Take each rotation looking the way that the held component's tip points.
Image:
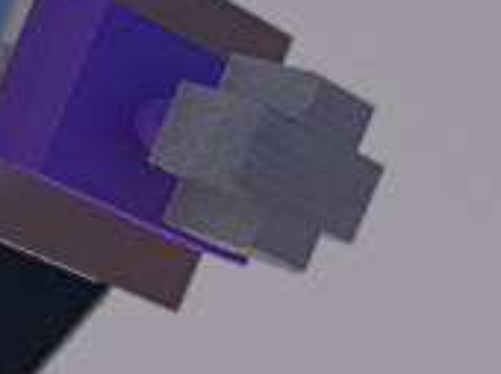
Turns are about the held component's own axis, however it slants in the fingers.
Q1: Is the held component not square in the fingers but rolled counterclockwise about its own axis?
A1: No
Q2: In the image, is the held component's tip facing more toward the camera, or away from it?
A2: Toward
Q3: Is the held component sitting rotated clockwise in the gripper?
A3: Yes
